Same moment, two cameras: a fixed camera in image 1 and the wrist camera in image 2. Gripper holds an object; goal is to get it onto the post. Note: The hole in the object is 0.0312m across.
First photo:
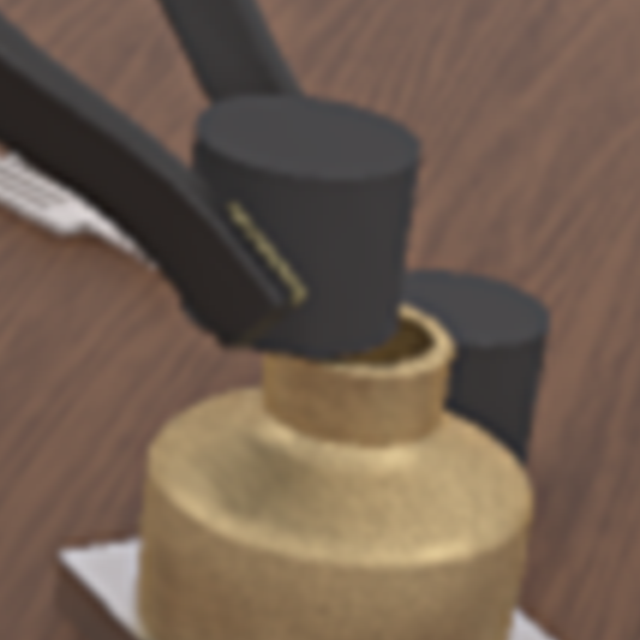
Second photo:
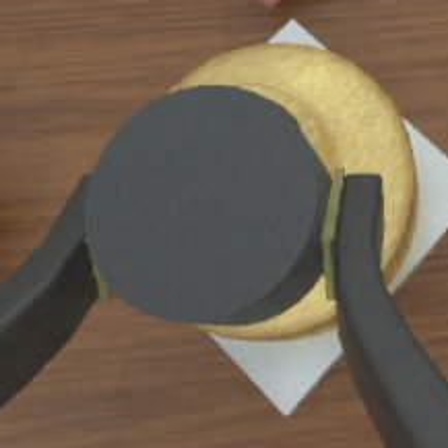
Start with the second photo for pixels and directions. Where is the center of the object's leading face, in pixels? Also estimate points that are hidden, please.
[243, 222]
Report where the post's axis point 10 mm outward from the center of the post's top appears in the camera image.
[231, 146]
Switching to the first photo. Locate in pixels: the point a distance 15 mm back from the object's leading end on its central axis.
[298, 223]
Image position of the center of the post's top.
[360, 332]
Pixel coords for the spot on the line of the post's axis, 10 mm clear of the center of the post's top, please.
[368, 273]
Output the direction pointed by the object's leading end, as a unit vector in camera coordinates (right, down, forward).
[-0.11, 0.80, 0.60]
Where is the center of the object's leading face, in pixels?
[288, 312]
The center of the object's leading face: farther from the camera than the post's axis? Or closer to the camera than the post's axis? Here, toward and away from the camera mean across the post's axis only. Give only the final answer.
Farther
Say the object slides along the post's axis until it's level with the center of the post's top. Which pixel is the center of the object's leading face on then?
[287, 318]
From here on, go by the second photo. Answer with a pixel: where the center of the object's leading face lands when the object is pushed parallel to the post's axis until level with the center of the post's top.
[244, 223]
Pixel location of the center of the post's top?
[243, 157]
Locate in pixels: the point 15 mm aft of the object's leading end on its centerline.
[224, 210]
